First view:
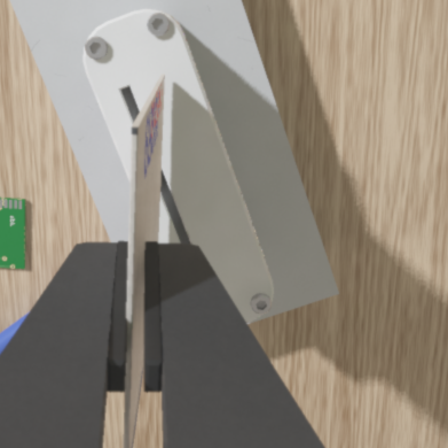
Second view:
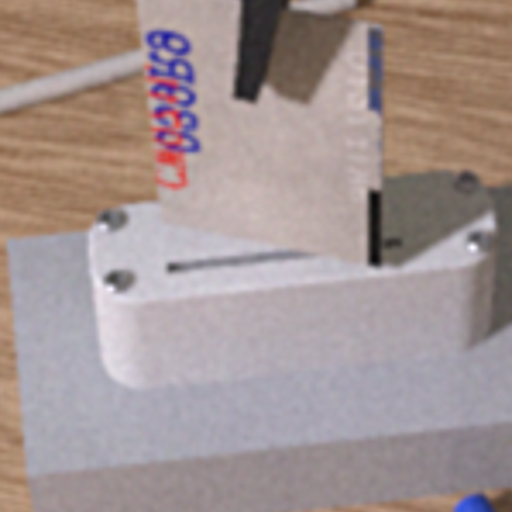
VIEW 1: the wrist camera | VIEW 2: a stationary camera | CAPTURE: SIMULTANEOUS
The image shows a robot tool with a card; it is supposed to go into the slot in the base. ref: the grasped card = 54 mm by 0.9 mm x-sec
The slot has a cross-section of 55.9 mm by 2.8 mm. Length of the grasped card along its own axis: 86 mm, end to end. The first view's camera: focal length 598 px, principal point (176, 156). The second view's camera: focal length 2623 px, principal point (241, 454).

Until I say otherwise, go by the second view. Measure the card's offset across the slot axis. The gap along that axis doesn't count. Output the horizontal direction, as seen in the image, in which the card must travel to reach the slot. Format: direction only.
right
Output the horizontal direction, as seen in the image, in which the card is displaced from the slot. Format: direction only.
left
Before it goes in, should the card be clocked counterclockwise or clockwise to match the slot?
counterclockwise
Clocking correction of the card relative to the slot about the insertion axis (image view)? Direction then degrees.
CCW 23 deg
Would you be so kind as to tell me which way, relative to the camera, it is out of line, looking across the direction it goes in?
Away from the camera
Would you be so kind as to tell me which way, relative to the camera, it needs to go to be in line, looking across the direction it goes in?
Toward the camera
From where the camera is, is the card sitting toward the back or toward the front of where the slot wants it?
back
